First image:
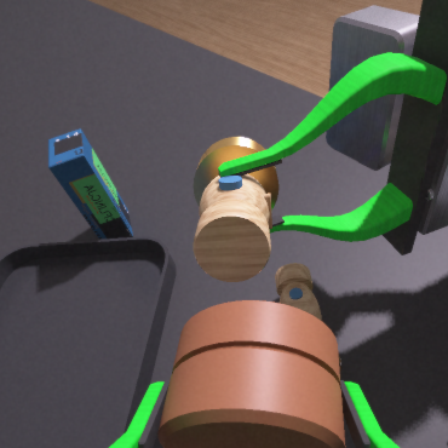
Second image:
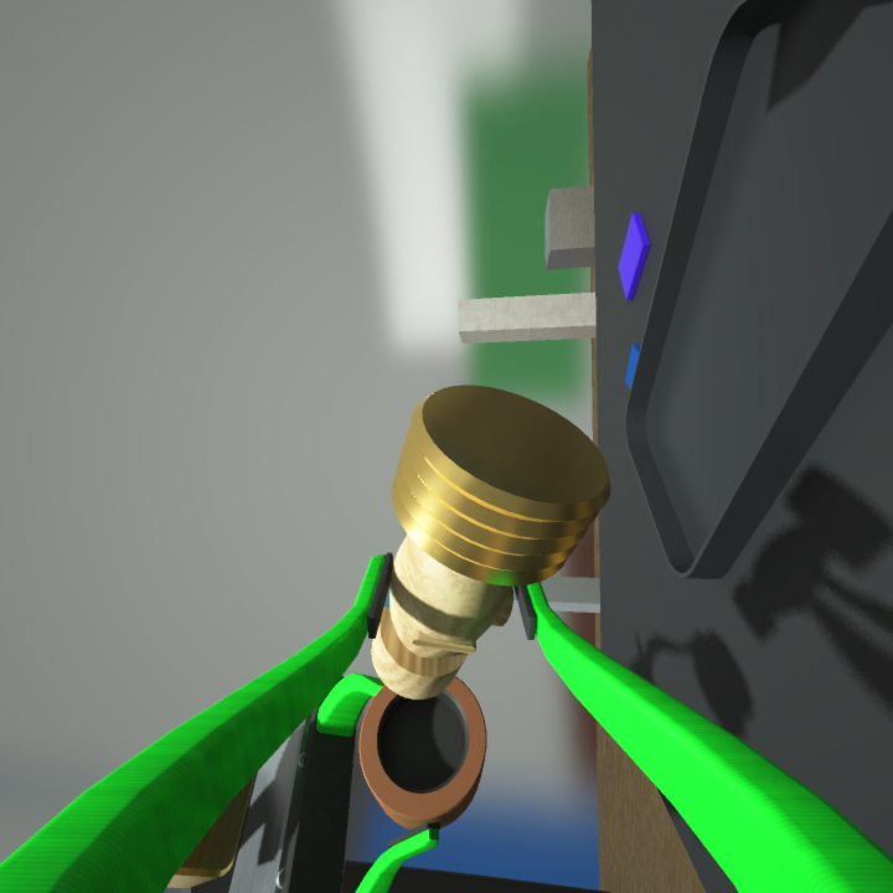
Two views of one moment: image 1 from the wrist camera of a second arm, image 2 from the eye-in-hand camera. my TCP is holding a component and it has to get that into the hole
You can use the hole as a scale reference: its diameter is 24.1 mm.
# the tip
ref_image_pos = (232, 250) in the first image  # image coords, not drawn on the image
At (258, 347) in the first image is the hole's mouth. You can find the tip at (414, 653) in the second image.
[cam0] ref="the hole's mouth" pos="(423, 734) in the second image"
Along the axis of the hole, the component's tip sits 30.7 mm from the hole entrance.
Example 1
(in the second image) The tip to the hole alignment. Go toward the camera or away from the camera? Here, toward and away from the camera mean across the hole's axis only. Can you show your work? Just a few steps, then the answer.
The second image: tip at (414, 653), hole at (423, 734)
The first image: tip at (232, 250), hole at (258, 347)
Let g be the gap along the axis, d the offset away from the second image's camera, and s the offset to the right in the second image
s ≈ 0.8 mm
In the second image it looks 16.6 mm out along the axis: 0.25 g + 0.97 d - 0.01 s = 16.6
In the first image it looks 26.2 mm out along the axis: 0.85 g + 0.05 d - 0.52 s = 26.2
Solving: g = 30.8 mm, d = 9.2 mm
Answer: Toward
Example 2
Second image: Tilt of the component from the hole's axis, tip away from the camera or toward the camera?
Toward
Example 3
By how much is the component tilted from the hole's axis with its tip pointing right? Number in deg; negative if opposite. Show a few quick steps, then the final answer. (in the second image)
Tip at (414, 653)
50 mm back along its center line: (479, 513)
If it were straight, that would be at (398, 529)
The difference has a component of 85.0 px right
At about 5.64 px/mm, that's 85.0 / 5.64 = 15.1 mm
Its rear end leans asin(15.1 / 50) = 18° that way, so its tip points left
Answer: -18
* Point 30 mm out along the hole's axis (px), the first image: (265, 255)
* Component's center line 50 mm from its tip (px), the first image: (236, 190)
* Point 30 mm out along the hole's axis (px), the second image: (417, 696)
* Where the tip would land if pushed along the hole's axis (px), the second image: (420, 696)
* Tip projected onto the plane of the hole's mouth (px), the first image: (217, 344)
